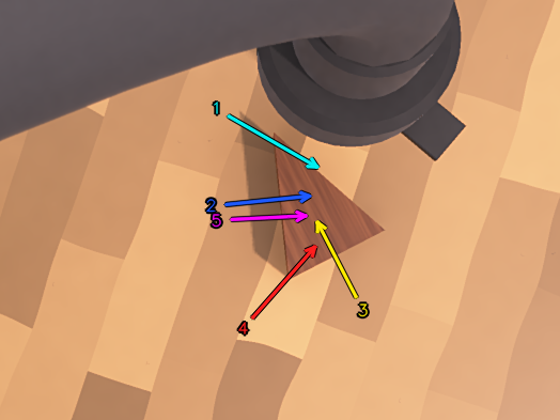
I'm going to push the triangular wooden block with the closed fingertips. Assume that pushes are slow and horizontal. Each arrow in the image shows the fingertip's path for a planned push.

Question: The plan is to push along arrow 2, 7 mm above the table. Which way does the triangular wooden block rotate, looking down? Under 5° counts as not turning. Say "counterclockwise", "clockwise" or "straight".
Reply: clockwise
